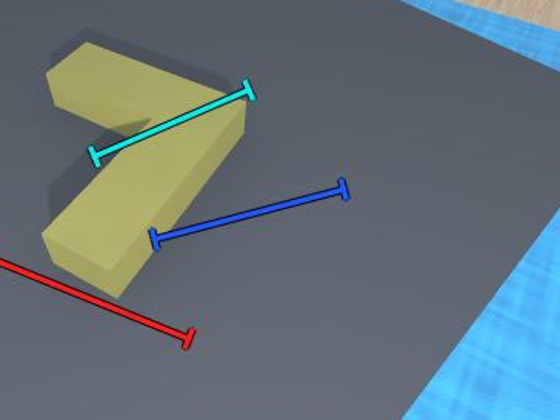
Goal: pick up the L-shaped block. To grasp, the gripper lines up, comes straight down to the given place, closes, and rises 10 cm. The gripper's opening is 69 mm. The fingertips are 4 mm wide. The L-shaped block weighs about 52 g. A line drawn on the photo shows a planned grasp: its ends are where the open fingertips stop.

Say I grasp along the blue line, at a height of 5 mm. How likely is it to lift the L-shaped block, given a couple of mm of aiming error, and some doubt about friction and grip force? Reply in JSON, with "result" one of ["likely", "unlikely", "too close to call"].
{"result": "unlikely"}
